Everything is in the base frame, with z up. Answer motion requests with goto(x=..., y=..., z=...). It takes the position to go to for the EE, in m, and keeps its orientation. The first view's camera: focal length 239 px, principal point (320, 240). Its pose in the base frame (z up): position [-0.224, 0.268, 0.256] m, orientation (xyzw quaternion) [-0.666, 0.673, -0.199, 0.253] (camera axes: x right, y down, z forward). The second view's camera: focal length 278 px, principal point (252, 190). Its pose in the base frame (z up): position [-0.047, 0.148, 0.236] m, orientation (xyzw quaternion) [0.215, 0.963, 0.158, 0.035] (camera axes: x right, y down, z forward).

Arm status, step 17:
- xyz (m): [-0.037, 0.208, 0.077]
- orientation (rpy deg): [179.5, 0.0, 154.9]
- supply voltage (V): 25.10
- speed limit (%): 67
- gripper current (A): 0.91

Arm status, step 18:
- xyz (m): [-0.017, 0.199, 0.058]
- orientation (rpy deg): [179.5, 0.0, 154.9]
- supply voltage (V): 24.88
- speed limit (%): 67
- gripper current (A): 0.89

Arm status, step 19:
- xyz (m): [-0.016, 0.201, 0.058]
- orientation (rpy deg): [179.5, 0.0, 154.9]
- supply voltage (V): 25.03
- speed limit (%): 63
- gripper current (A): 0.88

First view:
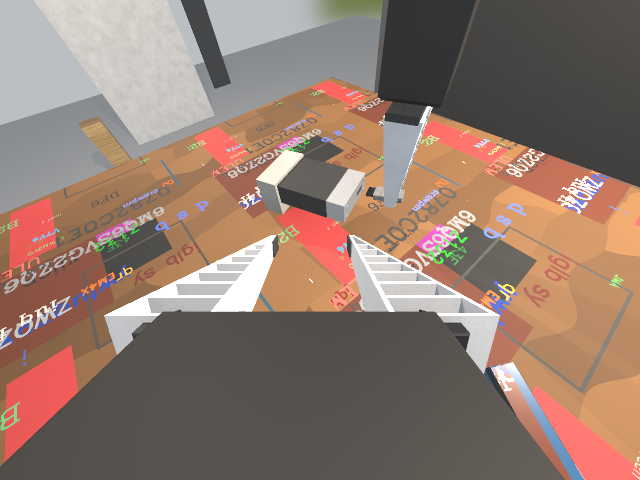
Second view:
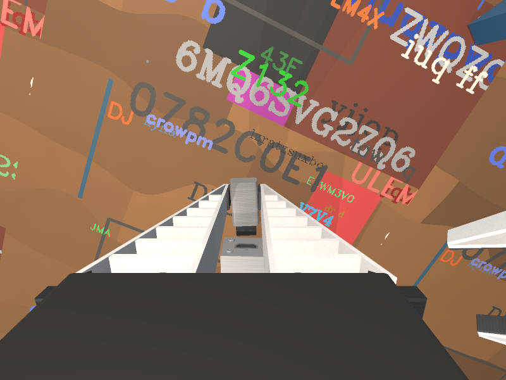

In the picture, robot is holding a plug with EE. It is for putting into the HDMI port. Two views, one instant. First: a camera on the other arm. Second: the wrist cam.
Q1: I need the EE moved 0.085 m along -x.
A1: goto(x=-0.101, y=0.201, z=0.058)
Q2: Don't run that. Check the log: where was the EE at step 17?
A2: [-0.037, 0.208, 0.077]
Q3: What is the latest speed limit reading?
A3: 63%
